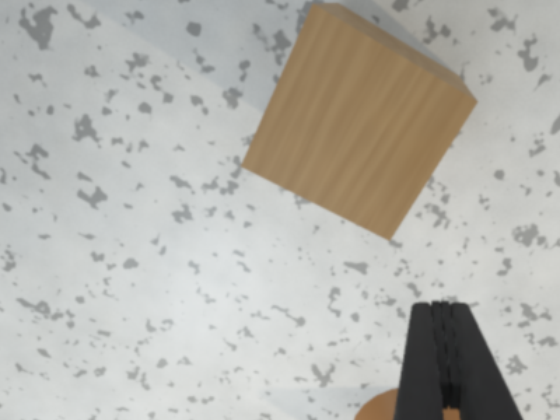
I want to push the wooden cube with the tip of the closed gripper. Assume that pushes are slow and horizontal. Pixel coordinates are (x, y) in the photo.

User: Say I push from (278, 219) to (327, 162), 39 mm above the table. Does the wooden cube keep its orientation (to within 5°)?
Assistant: Yes
